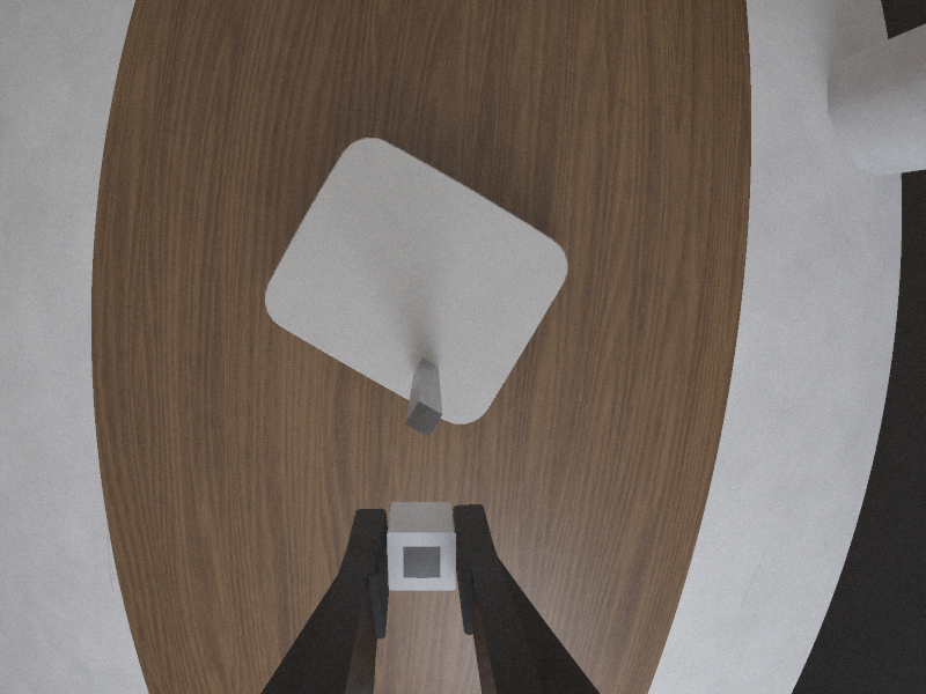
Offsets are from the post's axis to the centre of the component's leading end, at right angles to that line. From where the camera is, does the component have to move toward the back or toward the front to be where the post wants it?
front
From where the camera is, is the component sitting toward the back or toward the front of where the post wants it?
back
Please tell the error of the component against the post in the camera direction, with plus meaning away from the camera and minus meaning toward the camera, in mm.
+23.7 mm
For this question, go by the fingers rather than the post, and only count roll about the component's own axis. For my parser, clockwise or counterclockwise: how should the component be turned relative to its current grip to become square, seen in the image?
counterclockwise
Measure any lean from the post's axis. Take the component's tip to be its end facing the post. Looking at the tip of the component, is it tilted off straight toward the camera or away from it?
Away
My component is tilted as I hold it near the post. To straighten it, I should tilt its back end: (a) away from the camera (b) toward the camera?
a
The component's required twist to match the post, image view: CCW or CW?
CW
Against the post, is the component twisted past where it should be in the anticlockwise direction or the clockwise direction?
anticlockwise
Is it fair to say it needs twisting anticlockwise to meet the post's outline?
No
